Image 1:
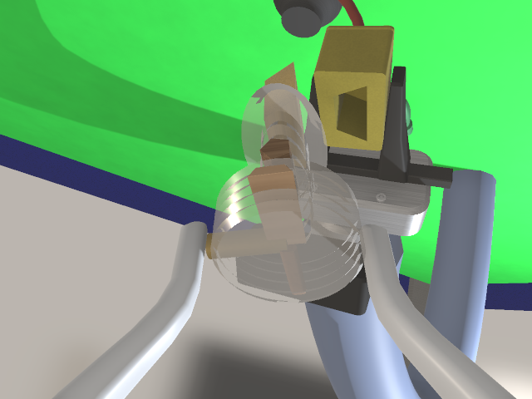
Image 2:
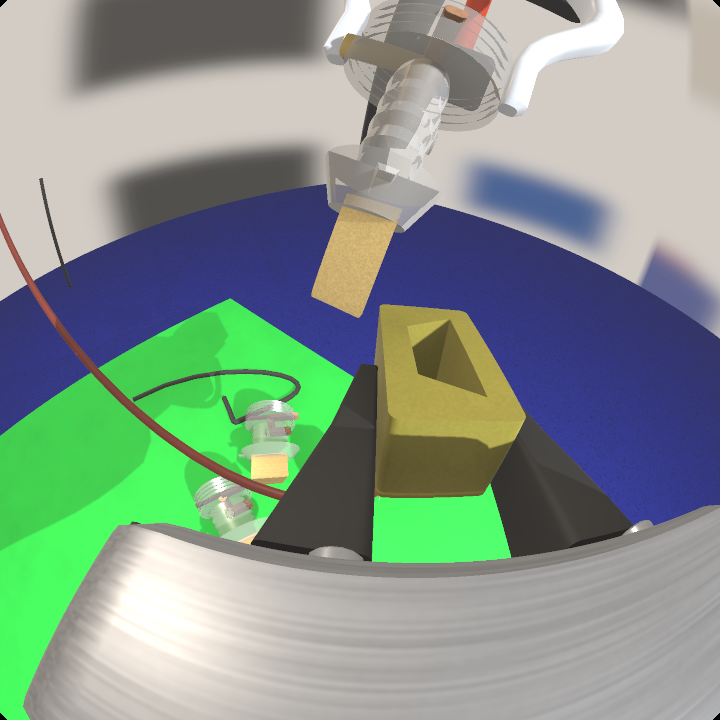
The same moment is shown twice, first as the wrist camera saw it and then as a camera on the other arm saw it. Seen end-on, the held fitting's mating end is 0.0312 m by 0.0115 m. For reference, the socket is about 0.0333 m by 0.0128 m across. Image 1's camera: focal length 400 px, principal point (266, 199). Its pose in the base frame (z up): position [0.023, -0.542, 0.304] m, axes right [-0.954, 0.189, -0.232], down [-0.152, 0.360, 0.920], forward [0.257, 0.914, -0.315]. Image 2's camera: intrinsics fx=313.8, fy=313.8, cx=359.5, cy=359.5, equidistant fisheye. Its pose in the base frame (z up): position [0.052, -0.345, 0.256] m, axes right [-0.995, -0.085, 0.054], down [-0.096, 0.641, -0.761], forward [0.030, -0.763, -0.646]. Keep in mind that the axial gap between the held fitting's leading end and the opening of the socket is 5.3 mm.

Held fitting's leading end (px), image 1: (284, 98)
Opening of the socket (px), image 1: (350, 114)
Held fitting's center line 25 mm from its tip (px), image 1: (285, 140)
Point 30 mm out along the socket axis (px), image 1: (337, 177)
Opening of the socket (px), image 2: (439, 348)
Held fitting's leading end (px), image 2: (336, 297)
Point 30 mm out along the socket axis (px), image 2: (464, 214)
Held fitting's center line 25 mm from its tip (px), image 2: (371, 202)
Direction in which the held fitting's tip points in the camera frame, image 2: [-0.35, 0.88, 0.33]
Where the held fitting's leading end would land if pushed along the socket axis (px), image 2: (336, 316)
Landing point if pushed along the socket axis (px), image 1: (287, 88)
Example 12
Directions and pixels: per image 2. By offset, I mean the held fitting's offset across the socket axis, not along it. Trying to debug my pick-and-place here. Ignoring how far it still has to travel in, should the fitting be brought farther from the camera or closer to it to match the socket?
Closer
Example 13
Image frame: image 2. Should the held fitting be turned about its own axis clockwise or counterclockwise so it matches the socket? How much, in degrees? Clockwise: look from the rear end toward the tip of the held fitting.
0°
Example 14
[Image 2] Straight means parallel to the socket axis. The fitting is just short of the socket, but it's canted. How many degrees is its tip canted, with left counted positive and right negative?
+15°
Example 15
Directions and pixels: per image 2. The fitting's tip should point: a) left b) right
b
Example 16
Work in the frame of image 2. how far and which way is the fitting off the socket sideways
25 mm left
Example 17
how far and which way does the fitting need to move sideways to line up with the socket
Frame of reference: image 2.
25 mm right
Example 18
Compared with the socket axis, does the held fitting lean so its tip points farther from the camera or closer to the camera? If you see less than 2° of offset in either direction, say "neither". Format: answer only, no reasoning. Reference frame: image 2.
Closer
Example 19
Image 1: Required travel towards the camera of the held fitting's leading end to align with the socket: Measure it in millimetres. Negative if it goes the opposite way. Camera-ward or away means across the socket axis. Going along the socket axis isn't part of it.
-6
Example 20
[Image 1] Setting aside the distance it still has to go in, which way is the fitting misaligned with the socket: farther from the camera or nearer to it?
Nearer
